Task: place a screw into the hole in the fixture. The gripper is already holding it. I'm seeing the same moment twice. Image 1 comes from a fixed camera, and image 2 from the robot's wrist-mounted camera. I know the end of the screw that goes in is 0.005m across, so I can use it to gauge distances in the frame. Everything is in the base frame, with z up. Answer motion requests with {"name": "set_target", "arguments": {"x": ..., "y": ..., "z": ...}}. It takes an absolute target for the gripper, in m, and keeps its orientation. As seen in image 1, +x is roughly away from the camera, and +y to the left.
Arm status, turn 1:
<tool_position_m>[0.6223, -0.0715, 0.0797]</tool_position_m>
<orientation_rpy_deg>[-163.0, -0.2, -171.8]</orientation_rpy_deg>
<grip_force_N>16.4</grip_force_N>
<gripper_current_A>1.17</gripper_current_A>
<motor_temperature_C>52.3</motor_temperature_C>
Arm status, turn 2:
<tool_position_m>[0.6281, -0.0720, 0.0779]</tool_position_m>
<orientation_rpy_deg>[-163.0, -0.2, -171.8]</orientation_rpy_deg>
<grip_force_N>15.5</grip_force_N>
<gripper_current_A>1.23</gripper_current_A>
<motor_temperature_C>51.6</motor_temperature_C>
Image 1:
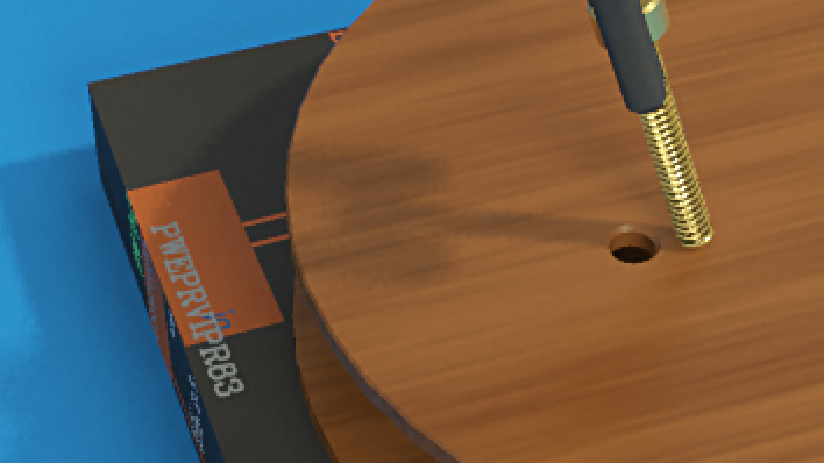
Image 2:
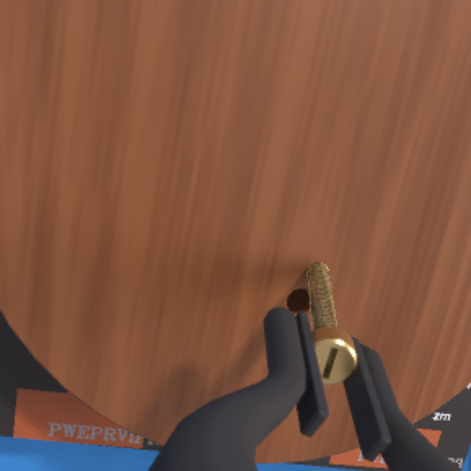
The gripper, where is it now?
[0.6281, -0.0720, 0.0779]
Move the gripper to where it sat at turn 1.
{"name": "set_target", "arguments": {"x": 0.6223, "y": -0.0715, "z": 0.0797}}
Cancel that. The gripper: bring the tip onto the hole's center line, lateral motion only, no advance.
{"name": "set_target", "arguments": {"x": 0.6268, "y": -0.0637, "z": 0.0779}}
